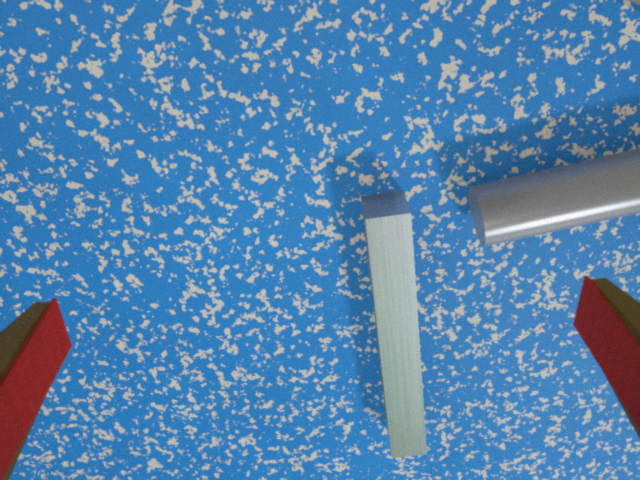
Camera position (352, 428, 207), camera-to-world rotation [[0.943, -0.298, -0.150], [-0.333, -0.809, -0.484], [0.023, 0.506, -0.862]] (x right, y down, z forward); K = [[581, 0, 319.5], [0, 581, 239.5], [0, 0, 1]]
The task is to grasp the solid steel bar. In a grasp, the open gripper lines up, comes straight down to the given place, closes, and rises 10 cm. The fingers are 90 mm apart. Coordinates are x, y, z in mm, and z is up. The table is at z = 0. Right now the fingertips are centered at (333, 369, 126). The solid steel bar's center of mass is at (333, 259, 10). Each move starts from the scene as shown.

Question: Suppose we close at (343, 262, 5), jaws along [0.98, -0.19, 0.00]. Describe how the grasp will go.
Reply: It's held firmly, and lifts cleanly.

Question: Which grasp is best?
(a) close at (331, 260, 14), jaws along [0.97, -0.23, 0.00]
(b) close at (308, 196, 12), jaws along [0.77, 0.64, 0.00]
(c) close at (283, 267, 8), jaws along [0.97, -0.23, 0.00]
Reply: (a)

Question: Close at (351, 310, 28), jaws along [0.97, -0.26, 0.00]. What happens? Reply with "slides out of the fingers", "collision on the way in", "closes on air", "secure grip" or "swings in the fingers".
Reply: closes on air
